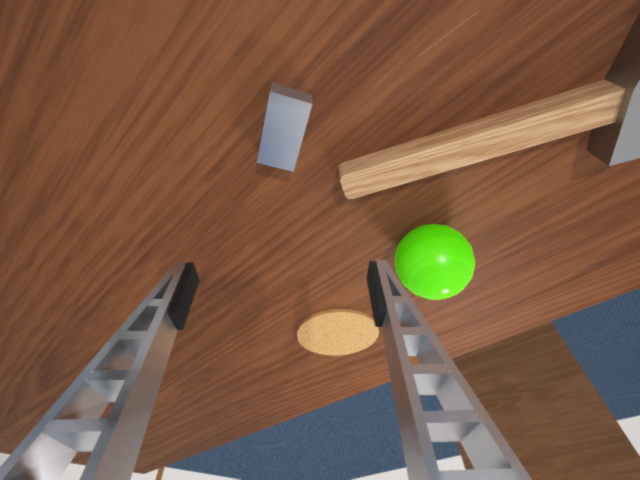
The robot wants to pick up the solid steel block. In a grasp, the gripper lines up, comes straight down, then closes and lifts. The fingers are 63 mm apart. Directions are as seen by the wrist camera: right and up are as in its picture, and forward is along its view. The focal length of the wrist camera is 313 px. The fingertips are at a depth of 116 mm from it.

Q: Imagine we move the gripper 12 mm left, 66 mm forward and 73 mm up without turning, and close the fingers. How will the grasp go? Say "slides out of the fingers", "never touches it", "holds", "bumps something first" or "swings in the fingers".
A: holds
